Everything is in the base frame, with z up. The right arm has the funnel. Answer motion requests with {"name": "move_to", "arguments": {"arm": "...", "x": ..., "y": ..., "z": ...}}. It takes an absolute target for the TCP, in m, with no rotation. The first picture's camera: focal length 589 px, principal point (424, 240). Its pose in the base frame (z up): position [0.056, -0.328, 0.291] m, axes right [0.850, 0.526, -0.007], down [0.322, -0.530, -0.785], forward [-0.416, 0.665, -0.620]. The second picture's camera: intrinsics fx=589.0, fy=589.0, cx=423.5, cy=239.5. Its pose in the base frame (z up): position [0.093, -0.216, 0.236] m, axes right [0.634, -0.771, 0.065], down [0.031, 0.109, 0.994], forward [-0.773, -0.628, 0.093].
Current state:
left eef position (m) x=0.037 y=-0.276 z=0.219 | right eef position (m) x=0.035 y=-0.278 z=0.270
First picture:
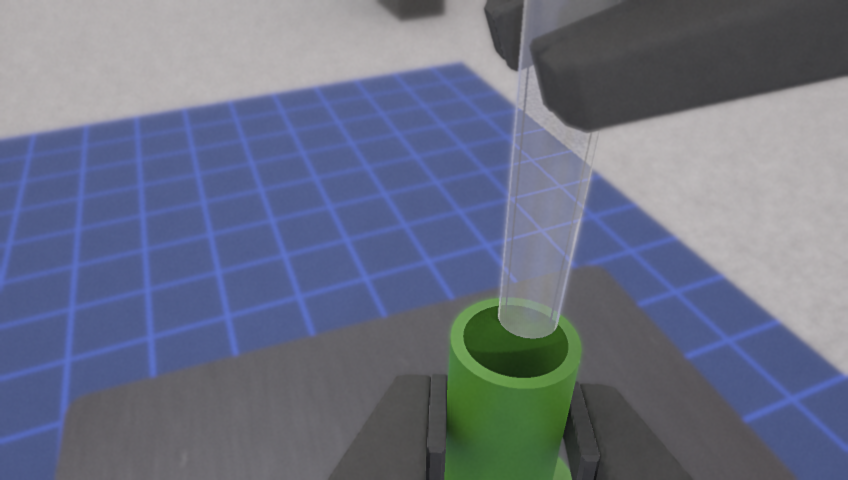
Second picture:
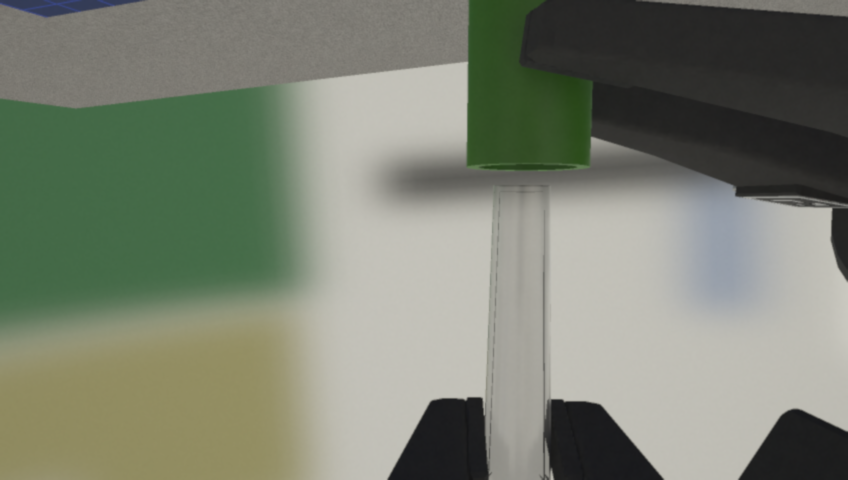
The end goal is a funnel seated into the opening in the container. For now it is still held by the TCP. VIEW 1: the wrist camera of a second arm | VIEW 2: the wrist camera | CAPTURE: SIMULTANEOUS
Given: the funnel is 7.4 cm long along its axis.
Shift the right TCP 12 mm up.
{"name": "move_to", "arguments": {"arm": "right", "x": 0.035, "y": -0.278, "z": 0.282}}

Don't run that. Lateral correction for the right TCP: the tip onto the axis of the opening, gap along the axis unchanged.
{"name": "move_to", "arguments": {"arm": "right", "x": 0.034, "y": -0.280, "z": 0.270}}
